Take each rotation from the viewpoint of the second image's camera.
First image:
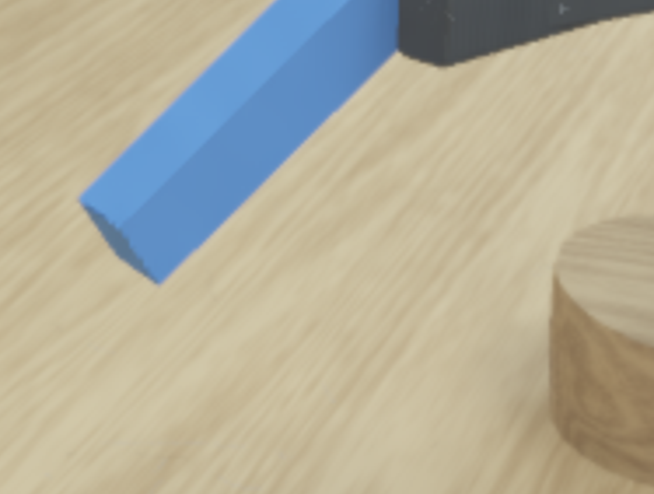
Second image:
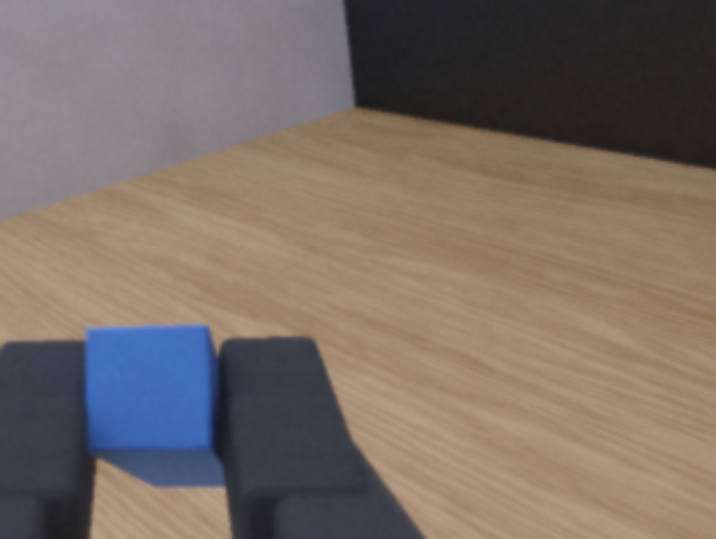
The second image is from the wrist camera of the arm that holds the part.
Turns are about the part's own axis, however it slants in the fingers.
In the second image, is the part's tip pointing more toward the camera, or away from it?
away
